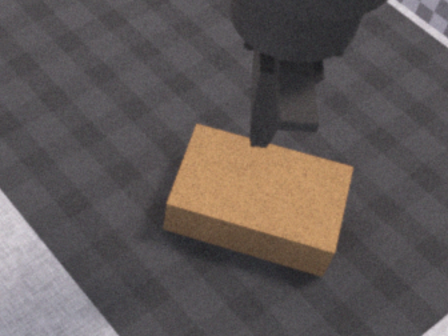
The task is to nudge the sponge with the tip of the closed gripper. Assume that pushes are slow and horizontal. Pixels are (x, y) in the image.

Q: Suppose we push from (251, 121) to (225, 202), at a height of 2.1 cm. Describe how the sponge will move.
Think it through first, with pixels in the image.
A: In the image, it goes mostly down.
The center of mass is at (257, 198). Projected to the push's height, it's at (259, 192).
The push's line passes left of the center of mass.
Pushing down, left of the center of mass, turns it counterclockwise.
Answer: It slides, and turns counterclockwise by about 35° (seen from above).
